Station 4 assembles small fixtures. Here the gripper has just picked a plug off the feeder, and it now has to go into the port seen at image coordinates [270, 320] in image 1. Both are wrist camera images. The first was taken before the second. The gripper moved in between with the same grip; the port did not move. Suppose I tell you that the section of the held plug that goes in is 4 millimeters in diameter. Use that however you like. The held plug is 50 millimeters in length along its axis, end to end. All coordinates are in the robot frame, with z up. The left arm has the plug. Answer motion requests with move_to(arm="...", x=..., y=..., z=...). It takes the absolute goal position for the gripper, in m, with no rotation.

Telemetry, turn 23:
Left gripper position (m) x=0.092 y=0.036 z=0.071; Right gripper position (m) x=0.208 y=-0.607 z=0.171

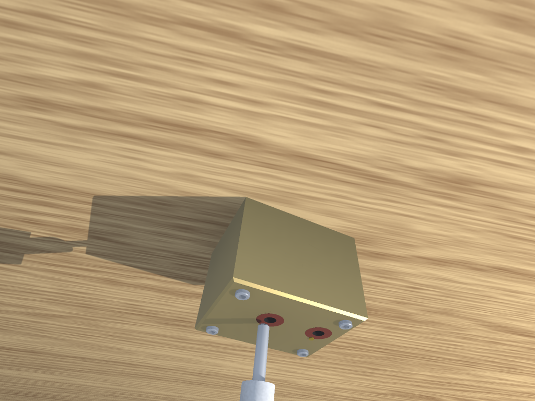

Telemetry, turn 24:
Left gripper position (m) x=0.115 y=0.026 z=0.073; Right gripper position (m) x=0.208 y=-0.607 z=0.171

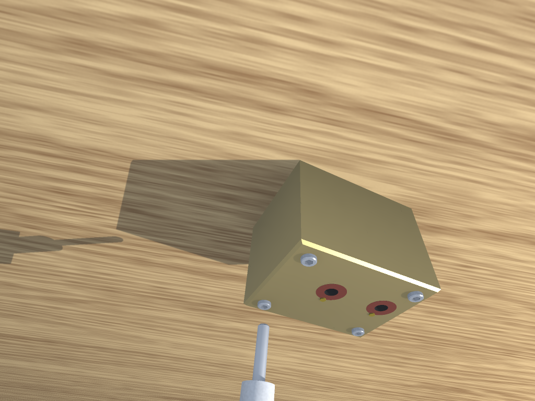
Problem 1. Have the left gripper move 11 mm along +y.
move_to(arm="left", x=0.115, y=0.037, z=0.073)
